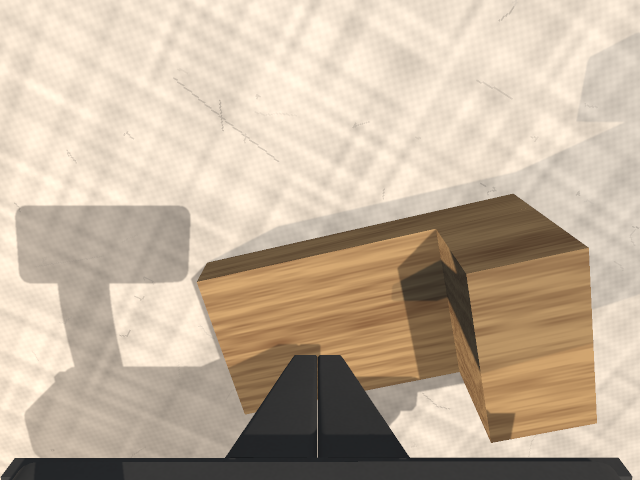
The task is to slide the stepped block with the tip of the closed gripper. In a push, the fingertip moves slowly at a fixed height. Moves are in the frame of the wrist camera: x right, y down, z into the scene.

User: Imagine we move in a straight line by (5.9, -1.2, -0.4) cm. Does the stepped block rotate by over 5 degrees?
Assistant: No

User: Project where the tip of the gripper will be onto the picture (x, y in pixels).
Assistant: (520, 323)

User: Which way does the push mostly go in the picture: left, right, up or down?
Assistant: right

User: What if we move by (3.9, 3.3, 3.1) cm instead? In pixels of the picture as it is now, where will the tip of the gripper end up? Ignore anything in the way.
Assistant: (424, 432)

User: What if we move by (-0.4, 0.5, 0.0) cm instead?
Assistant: (302, 377)
